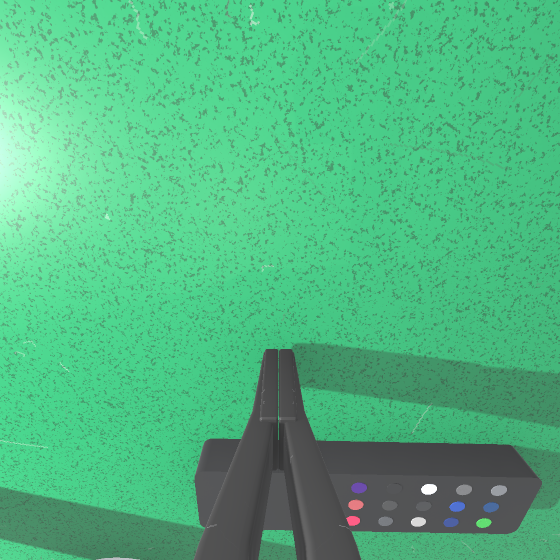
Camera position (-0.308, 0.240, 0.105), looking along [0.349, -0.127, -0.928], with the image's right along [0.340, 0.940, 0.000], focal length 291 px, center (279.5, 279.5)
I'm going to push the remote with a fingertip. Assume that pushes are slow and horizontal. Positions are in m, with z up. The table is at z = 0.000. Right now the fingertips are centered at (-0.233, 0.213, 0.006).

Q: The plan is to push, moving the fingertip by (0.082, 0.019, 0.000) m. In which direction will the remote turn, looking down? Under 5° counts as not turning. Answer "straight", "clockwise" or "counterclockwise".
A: straight

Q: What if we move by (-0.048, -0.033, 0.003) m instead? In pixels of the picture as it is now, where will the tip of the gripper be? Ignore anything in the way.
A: (147, 302)

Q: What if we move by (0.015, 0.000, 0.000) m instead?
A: (290, 398)
